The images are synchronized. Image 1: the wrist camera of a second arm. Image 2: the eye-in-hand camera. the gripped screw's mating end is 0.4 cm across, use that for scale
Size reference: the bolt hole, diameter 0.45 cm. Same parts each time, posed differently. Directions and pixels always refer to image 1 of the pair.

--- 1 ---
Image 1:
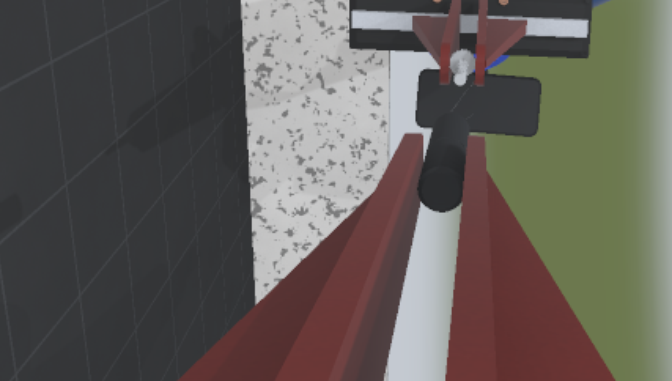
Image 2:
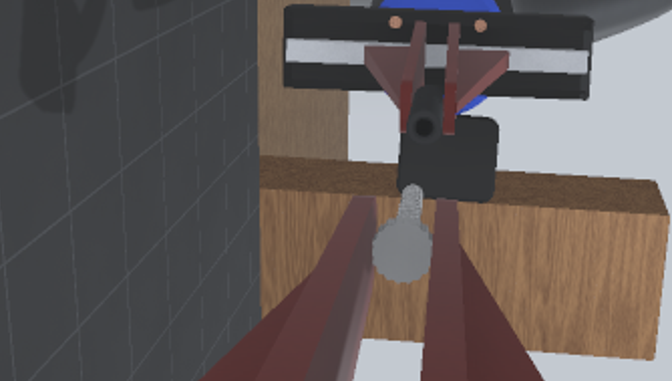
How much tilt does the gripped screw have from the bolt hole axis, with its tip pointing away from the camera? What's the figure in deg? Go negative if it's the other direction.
0
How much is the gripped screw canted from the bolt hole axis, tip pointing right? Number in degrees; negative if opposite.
0
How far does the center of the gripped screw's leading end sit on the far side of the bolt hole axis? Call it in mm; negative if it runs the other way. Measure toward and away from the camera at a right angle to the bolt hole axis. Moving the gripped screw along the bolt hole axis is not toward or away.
0.0
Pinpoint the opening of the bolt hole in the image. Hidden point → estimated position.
(451, 130)
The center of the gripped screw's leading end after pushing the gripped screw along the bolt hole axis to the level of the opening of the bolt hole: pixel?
(451, 130)
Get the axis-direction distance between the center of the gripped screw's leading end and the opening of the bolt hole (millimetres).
62.5 mm

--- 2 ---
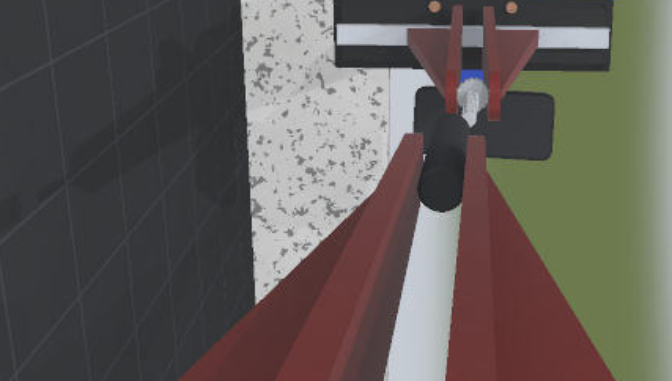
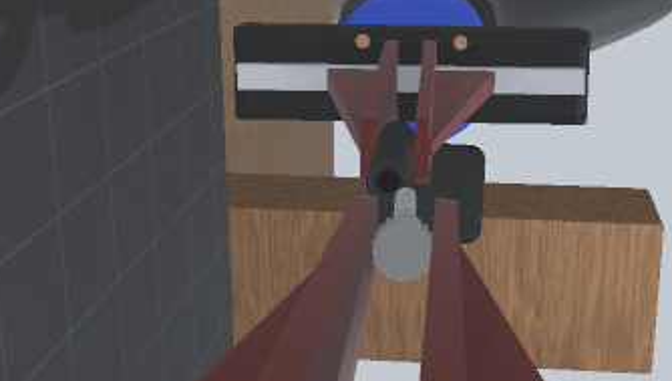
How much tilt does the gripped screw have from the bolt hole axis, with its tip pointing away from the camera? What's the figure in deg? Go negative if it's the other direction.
-1
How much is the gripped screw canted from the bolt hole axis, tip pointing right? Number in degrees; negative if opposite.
-1
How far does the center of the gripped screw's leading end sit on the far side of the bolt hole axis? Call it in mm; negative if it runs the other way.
-0.6
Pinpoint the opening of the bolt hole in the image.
(451, 130)
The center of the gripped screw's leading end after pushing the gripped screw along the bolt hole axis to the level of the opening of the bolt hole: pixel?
(467, 130)
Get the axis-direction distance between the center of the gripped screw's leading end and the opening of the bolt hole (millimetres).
9.9 mm

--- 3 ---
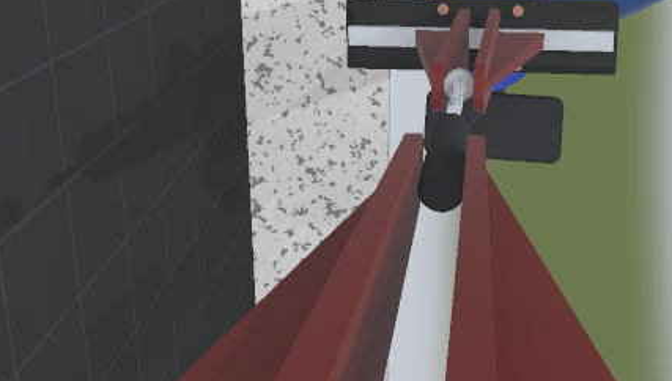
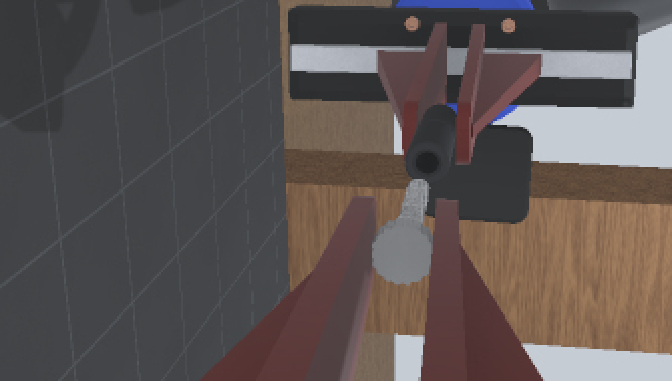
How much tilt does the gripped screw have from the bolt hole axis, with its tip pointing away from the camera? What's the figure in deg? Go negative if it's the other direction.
2
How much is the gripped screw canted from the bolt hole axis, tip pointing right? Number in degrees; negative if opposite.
-1
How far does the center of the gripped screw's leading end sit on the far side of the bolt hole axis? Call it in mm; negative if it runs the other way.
-0.1
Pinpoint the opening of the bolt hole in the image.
(451, 130)
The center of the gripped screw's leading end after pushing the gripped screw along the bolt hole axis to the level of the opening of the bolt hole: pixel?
(450, 130)
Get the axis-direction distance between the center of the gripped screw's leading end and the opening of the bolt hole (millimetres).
18.3 mm

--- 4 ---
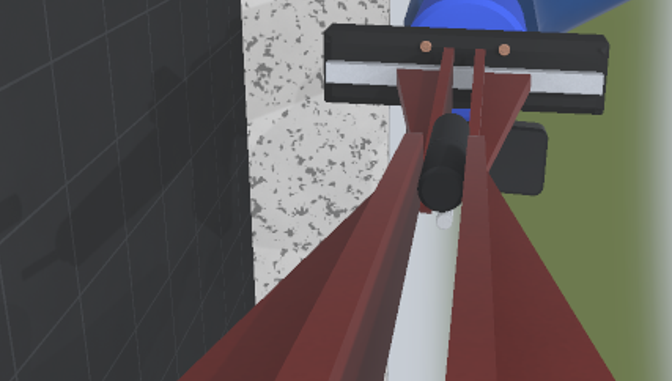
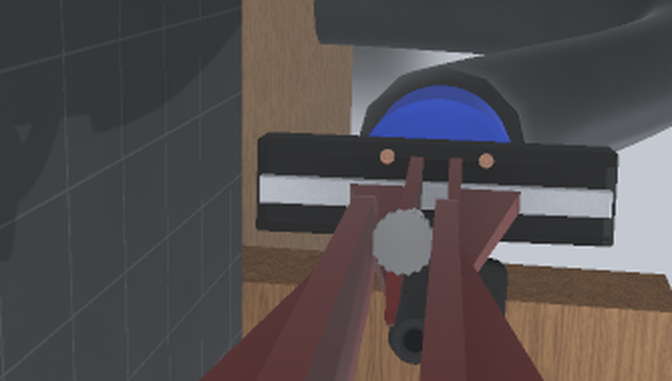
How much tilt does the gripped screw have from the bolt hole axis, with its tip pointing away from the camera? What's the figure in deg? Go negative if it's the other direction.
-6
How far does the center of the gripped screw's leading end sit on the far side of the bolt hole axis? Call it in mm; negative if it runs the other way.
23.3
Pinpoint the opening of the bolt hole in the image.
(451, 130)
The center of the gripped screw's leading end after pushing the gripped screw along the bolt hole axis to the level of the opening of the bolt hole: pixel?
(443, 222)
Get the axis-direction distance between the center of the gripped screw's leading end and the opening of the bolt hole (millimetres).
0.3 mm
